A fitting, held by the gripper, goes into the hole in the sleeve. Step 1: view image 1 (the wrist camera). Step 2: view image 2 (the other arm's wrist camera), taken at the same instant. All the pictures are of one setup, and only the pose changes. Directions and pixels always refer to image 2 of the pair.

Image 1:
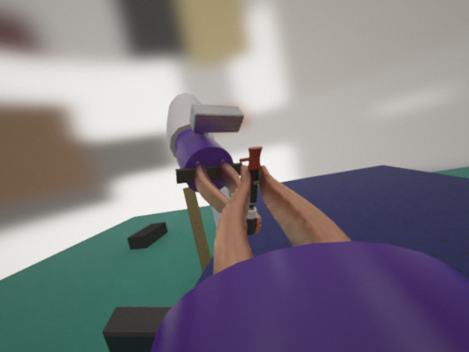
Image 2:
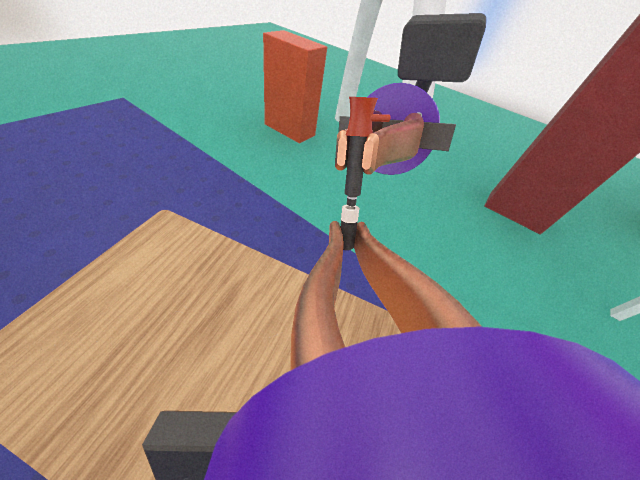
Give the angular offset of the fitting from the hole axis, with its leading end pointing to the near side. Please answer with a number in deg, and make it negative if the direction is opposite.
0
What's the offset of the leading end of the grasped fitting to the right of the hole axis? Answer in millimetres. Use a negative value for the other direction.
0
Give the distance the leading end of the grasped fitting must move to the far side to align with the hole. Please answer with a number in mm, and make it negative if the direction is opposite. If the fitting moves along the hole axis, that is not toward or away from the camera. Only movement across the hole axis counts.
0
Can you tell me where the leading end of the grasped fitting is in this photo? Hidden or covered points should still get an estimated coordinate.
(351, 204)
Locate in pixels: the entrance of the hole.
(350, 207)

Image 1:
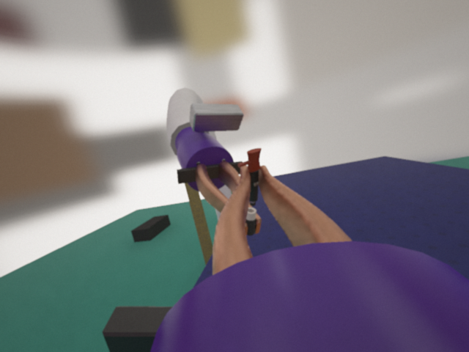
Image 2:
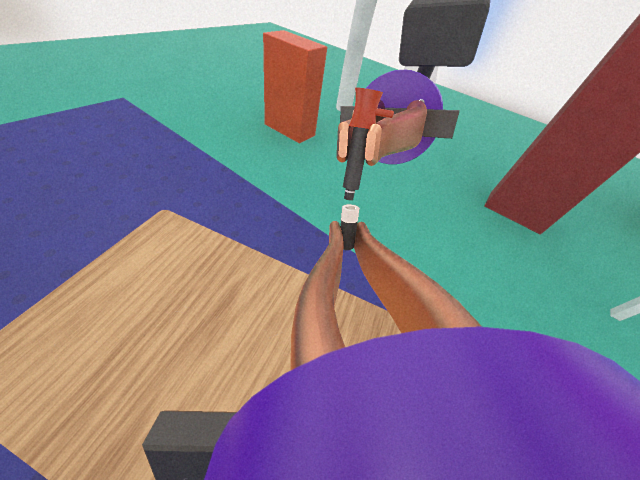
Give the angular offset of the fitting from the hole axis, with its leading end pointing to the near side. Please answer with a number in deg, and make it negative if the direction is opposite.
6
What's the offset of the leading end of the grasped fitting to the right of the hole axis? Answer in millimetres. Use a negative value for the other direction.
-2
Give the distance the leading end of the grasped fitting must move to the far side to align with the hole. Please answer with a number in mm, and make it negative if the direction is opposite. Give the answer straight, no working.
1
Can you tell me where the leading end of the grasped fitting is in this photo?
(348, 199)
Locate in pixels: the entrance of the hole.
(350, 207)

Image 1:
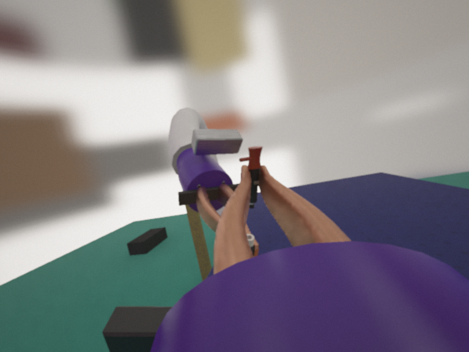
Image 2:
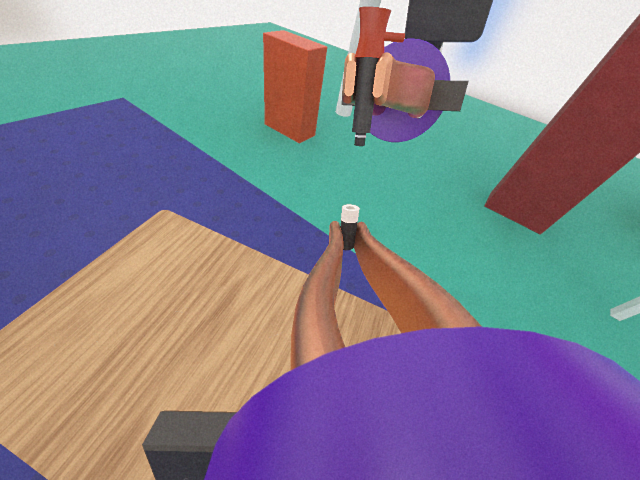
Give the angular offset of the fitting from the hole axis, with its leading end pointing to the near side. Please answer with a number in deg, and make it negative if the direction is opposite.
0
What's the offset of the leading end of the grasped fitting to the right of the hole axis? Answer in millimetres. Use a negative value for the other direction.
1
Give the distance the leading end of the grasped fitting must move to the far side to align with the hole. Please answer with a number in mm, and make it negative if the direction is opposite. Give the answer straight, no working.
-1
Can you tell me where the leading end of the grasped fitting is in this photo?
(359, 145)
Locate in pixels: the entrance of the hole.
(350, 207)

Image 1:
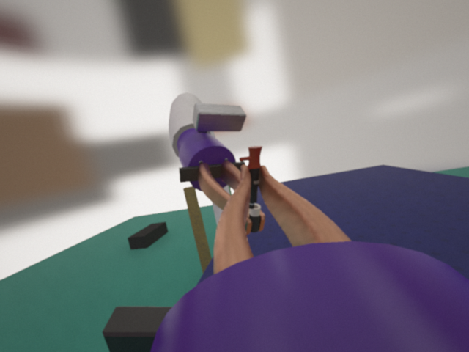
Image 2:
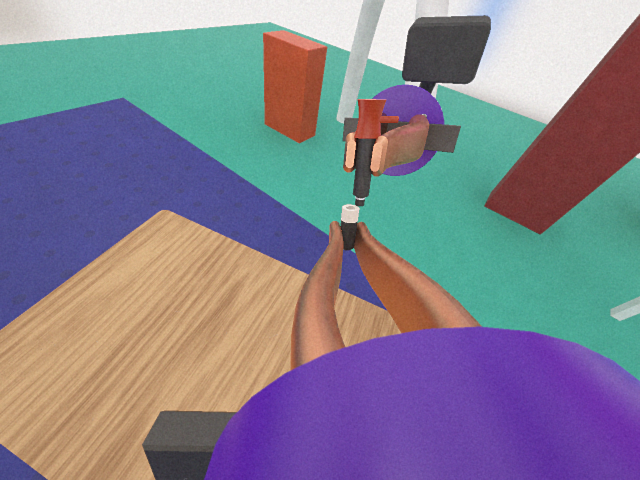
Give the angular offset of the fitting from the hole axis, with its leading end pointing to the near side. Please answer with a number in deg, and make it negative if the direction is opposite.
-3
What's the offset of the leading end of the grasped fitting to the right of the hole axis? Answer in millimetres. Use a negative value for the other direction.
4
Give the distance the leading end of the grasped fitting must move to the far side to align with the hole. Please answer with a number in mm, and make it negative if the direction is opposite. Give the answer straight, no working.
-3
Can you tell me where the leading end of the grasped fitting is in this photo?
(359, 204)
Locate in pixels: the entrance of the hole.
(350, 207)

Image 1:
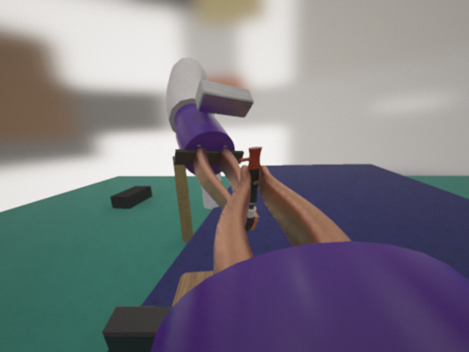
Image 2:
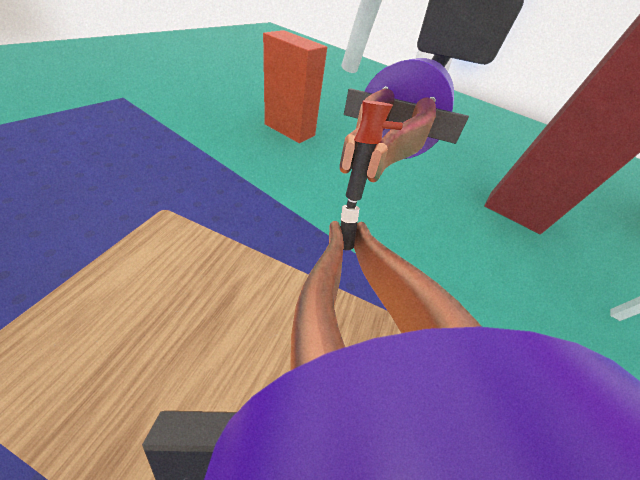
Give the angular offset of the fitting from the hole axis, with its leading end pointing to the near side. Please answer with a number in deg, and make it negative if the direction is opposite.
-10
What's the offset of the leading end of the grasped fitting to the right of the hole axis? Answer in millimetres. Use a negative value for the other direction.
0
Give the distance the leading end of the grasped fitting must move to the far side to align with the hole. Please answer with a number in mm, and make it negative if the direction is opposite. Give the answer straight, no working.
0
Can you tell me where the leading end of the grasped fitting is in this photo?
(351, 206)
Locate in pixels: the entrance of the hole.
(350, 207)

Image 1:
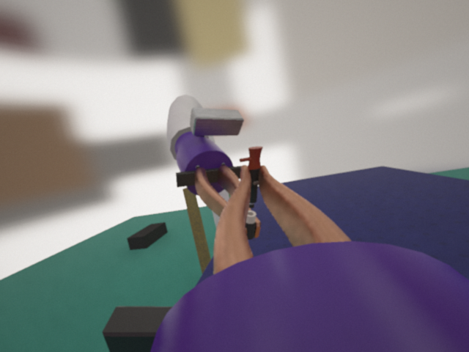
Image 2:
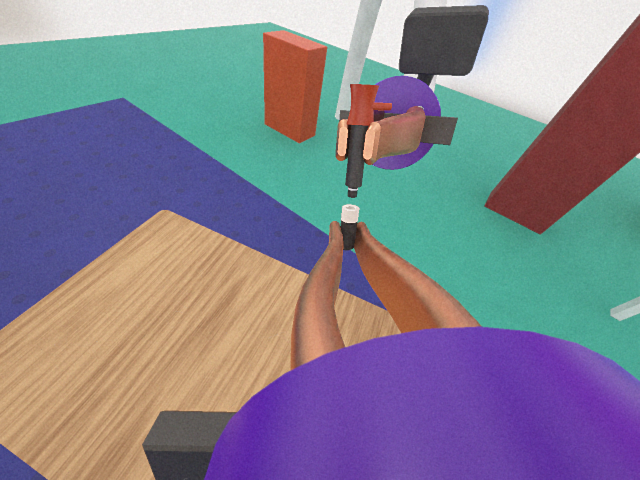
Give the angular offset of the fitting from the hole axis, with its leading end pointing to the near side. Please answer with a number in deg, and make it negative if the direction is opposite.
0
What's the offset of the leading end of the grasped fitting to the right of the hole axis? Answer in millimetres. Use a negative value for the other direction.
0
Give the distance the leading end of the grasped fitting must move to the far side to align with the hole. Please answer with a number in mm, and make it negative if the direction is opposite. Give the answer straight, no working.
0
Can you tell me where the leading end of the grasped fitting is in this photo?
(352, 196)
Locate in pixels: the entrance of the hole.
(350, 207)
